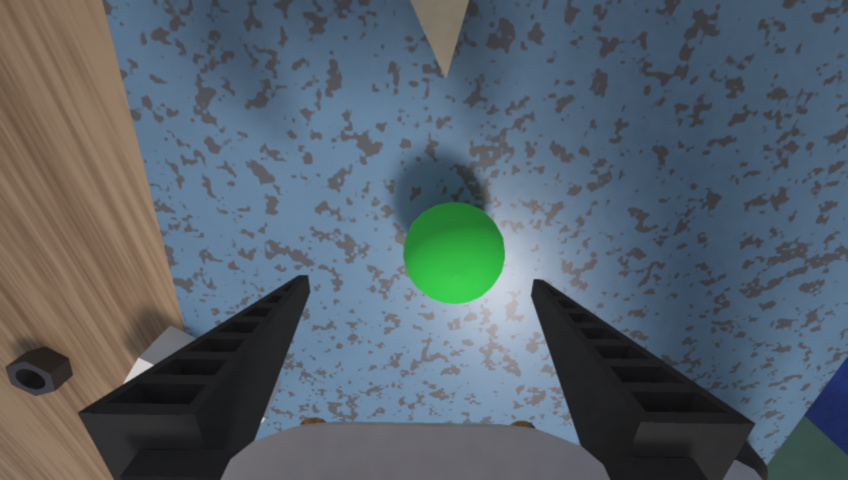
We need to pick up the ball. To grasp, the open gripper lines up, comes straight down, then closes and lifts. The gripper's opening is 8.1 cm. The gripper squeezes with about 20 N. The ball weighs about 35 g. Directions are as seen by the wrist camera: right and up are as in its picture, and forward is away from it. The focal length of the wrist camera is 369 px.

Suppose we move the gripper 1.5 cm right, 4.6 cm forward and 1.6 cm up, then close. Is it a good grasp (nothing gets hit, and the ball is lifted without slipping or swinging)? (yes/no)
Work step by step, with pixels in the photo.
Open fingertips: [370, 240] and [535, 243]
Their height above the table: 1.9 cm
Way in: clear.
The fingers overlap it by 3.0 cm from their tips.
Width at the pads: 4.8 cm
Once gripped, the pads press on it head-on.
Weight: about 35 g
Center of mass: [453, 252], 0.3 cm horizontally from the middle of where it's gripped
The pads can hold that.
Answer: yes
